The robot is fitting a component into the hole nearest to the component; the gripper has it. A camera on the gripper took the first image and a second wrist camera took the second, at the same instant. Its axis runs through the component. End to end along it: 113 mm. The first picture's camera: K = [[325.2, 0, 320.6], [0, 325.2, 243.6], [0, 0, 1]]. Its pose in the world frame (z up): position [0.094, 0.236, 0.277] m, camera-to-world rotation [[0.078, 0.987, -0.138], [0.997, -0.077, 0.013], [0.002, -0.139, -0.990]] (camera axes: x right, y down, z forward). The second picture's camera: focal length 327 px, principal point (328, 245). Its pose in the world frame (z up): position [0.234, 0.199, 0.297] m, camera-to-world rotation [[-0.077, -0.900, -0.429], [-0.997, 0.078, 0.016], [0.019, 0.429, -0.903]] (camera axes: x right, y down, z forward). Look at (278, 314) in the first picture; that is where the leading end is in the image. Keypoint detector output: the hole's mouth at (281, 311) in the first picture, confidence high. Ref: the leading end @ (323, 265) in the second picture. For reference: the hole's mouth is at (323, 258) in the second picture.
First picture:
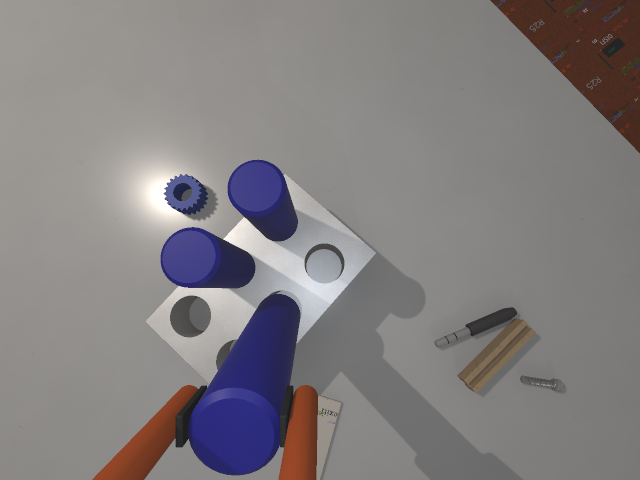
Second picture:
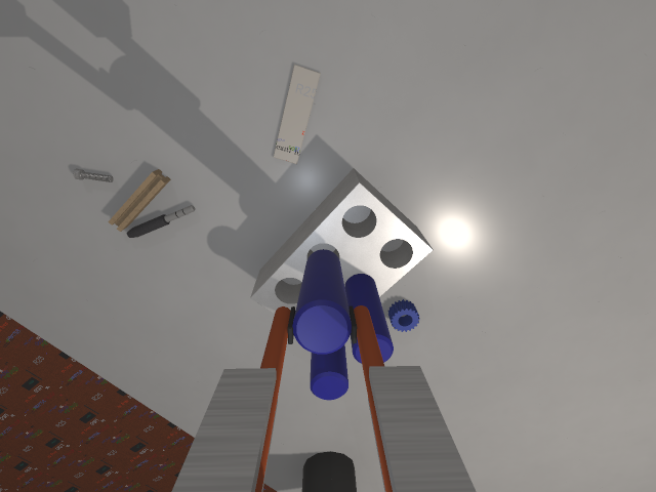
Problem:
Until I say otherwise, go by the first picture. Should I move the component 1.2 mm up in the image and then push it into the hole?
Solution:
Not yet. Swing the component's rear end 14 degrees up in the image, pivoting on its leading end. Then make that move, and push it straight in.
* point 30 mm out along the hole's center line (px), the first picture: (275, 314)
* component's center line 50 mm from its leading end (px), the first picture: (266, 347)
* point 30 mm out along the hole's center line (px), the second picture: (323, 276)
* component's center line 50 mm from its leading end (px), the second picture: (322, 285)
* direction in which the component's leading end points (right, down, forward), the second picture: [-0.01, -0.20, 0.98]
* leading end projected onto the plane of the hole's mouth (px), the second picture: (323, 257)
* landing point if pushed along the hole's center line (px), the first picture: (281, 312)
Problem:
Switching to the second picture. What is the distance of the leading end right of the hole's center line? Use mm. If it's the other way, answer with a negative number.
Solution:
0.0
